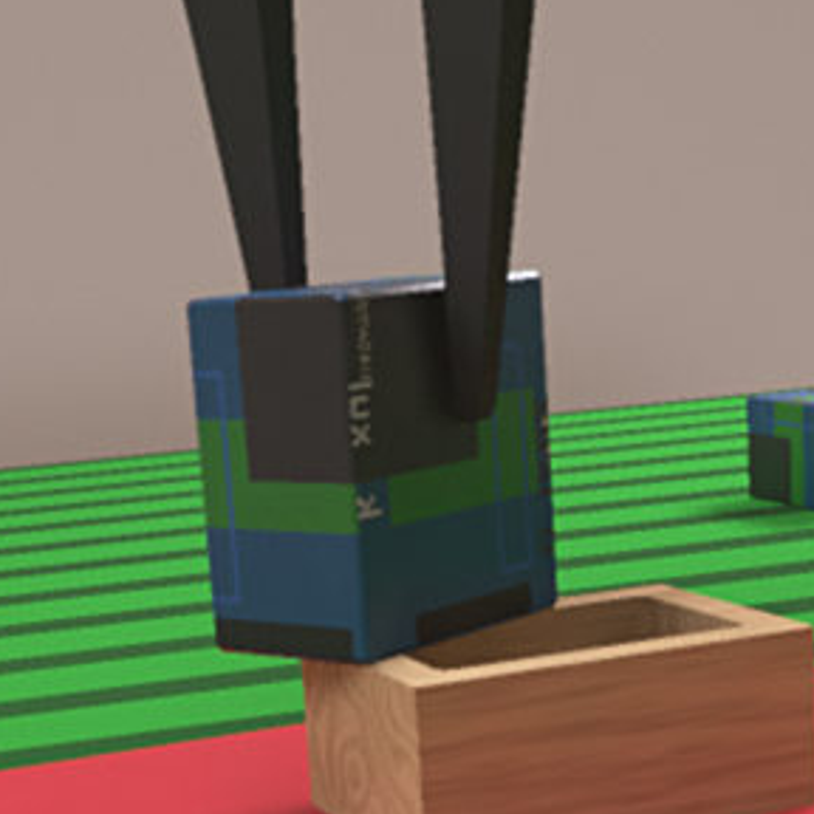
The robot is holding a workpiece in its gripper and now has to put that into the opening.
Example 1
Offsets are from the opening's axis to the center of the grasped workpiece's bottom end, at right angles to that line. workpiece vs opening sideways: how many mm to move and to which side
25 mm, right
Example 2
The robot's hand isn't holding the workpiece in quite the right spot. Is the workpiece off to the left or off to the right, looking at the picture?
It's off to the left.
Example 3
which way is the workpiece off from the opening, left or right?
left
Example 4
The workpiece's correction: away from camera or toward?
Toward the camera.
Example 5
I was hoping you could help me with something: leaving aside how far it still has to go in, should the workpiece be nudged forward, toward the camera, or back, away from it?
forward
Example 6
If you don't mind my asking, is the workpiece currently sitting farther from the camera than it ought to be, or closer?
farther
